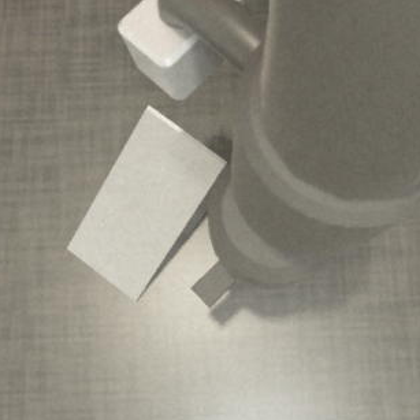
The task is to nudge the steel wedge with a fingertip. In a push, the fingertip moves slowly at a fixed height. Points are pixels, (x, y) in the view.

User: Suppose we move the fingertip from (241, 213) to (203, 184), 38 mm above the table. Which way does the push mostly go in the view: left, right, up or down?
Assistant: left

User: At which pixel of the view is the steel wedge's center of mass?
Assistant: (158, 193)

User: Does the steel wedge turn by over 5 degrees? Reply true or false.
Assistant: true
